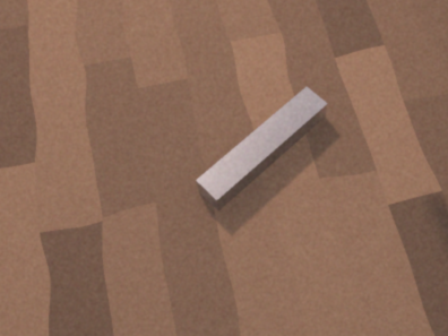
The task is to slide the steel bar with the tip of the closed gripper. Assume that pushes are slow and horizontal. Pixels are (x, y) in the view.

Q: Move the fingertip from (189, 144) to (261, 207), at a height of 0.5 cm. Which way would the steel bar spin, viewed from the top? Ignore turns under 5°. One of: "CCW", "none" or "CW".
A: CCW
